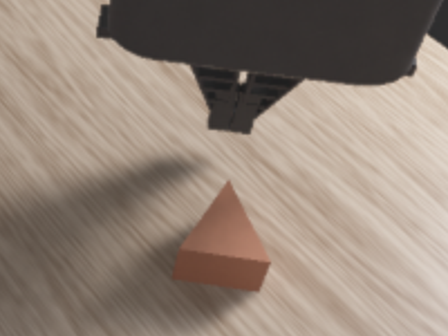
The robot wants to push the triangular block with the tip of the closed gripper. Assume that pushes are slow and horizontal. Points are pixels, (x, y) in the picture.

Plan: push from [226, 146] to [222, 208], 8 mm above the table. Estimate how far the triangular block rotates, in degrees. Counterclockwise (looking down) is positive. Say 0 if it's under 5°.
0
